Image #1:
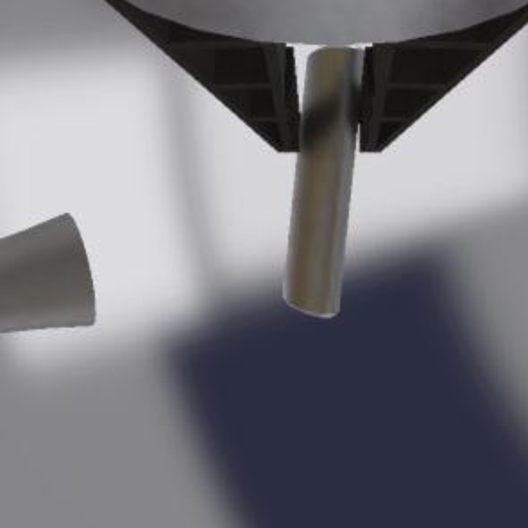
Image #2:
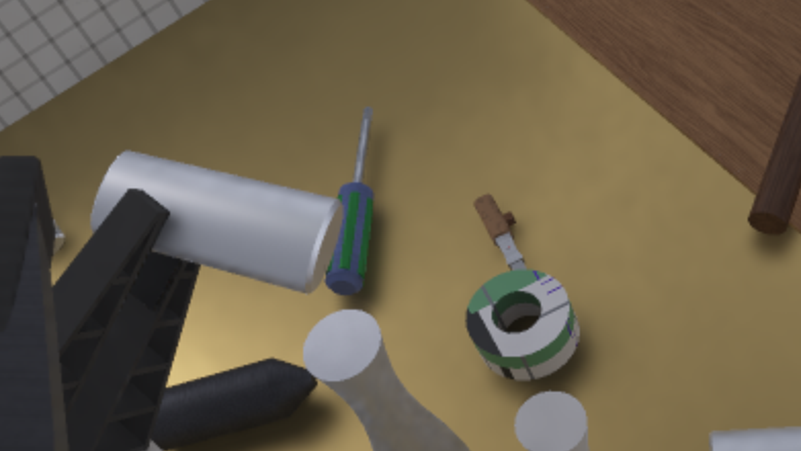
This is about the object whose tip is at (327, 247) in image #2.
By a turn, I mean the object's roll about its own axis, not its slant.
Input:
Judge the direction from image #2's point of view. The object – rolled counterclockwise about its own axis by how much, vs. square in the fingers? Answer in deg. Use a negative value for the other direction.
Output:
-23

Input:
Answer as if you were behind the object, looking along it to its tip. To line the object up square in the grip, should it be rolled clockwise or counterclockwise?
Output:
clockwise
